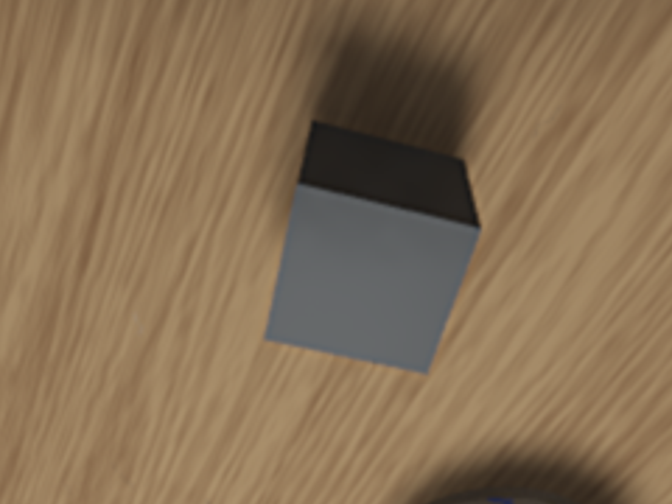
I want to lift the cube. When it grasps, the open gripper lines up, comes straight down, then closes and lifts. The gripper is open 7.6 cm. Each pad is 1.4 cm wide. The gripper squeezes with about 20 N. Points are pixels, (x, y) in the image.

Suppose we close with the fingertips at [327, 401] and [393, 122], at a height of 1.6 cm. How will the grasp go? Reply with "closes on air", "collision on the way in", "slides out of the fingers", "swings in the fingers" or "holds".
holds
